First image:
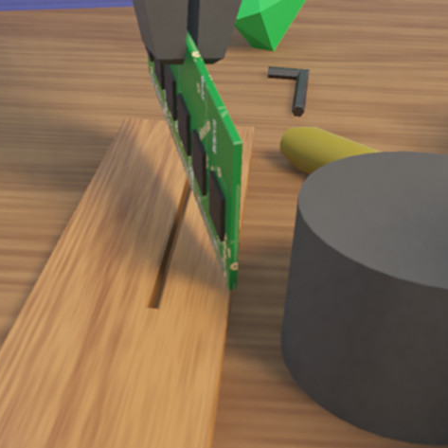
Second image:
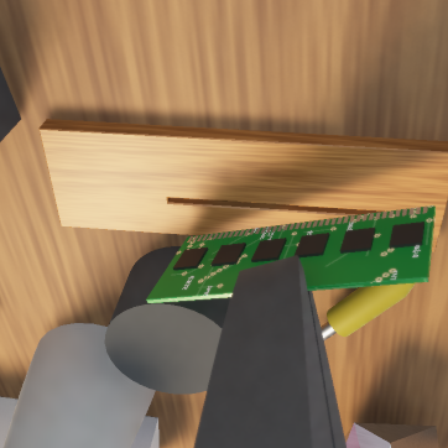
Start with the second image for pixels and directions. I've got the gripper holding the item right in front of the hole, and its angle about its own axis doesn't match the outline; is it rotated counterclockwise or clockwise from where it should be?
It's rotated 20° counterclockwise from where it should be.
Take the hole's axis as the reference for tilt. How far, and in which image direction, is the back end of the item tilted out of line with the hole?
11° to the left
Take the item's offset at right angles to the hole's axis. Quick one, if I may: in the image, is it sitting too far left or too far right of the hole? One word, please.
right
